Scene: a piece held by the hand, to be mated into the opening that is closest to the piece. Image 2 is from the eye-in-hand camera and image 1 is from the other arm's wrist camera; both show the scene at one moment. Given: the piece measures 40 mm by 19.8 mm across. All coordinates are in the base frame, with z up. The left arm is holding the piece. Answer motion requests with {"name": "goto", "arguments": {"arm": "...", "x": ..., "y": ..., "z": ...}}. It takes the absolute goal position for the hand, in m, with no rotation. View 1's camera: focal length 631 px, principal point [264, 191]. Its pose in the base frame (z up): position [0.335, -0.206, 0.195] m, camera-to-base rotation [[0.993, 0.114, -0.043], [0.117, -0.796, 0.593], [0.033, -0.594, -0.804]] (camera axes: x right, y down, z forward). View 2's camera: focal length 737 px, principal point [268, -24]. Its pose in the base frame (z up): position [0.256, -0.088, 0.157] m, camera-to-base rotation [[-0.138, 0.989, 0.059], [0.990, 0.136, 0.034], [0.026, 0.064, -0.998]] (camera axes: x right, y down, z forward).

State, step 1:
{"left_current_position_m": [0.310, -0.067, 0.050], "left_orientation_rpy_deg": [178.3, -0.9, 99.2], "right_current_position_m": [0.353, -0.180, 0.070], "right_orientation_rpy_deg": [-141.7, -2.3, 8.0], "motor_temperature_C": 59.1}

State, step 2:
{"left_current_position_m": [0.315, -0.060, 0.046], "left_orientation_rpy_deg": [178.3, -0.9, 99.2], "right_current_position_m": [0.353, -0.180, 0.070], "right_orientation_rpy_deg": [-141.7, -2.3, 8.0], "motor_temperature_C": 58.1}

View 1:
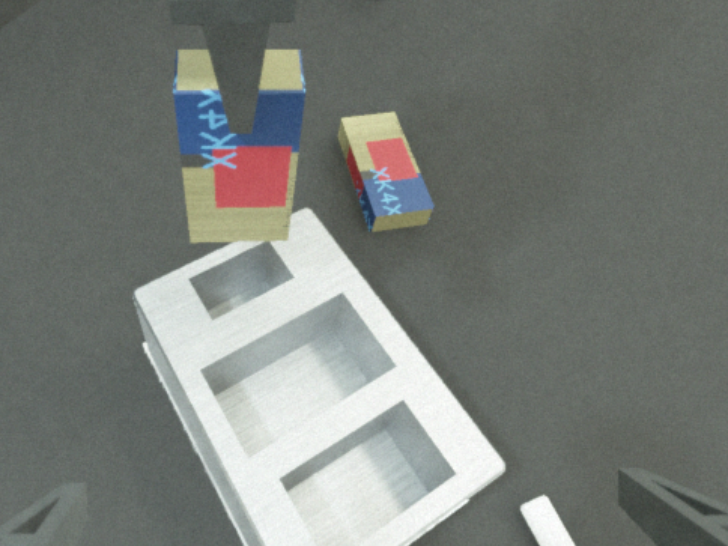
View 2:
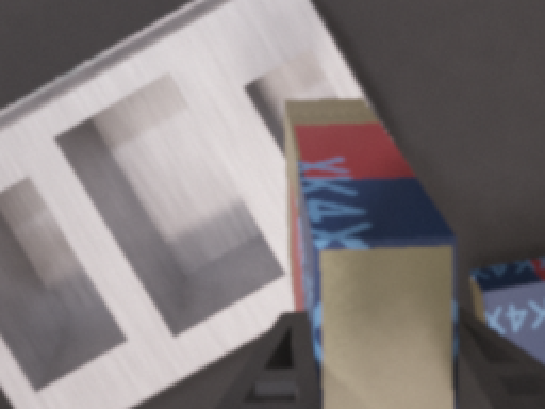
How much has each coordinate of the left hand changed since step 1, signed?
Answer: [0.005, 0.007, -0.004]
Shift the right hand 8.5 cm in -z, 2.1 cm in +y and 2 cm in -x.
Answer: {"name": "goto", "arguments": {"arm": "right", "x": 0.333, "y": -0.159, "z": -0.015}}
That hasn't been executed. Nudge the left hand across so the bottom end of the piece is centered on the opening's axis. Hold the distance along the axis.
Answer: {"name": "goto", "arguments": {"arm": "left", "x": 0.316, "y": -0.059, "z": 0.046}}
